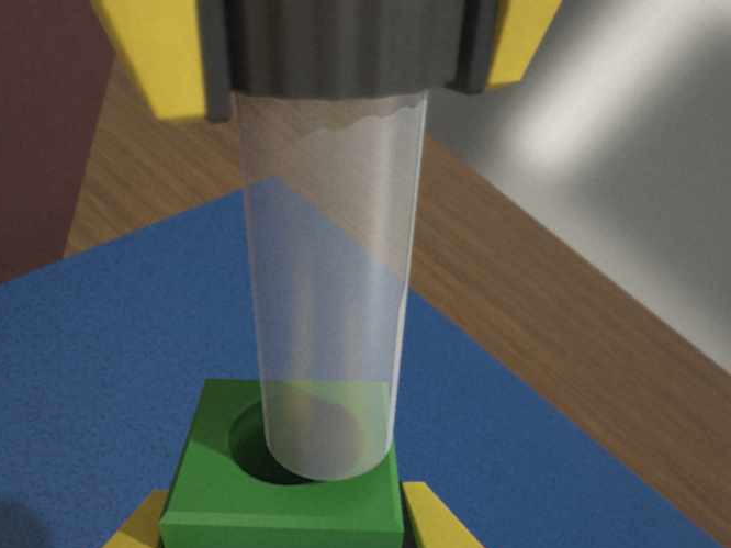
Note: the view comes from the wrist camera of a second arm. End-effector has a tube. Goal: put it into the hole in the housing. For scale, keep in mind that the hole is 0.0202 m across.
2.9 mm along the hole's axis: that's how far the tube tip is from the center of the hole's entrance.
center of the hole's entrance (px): x=290, y=432
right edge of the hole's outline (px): x=351, y=430
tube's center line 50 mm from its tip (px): x=330, y=82
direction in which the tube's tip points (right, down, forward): [0.02, 0.82, 0.57]
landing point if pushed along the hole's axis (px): x=328, y=447
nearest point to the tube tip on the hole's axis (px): x=289, y=419

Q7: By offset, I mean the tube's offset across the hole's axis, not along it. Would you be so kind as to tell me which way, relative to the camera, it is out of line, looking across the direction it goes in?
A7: Toward the camera

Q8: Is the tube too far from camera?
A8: No

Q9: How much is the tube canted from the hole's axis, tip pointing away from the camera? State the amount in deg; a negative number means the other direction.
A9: 0

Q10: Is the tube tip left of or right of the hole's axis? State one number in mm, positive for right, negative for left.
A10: 6
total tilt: 0°
